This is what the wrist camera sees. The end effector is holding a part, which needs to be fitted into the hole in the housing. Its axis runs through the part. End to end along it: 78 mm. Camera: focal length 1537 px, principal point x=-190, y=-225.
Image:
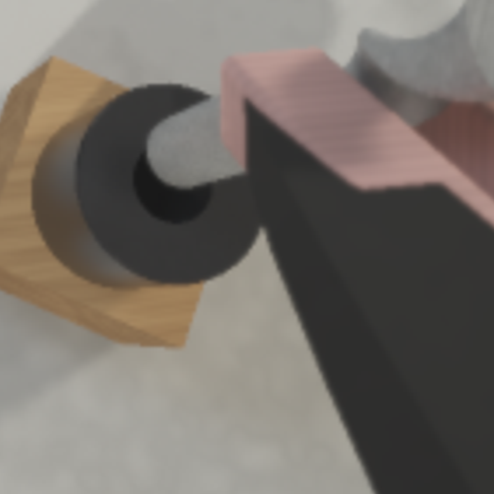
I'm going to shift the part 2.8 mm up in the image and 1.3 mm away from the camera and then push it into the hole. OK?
No. That move goes the wrong way. Tilt the part's rear end 2.5 degrees away from the camera, pivoting on its leading end. Shift the part 2.8 mm down in the image and 1.3 mm away from the camera. Then push it straight in.
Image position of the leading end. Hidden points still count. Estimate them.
x=179, y=152
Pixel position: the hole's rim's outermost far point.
x=209, y=170
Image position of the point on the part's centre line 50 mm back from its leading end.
x=337, y=95
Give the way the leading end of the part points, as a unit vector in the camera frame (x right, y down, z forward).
[-0.02, 0.32, 0.95]
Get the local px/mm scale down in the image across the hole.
9.1
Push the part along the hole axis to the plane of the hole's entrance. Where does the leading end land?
x=154, y=161
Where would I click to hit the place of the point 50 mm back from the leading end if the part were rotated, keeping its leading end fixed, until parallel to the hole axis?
x=363, y=88
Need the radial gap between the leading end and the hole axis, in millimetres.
3.0 mm
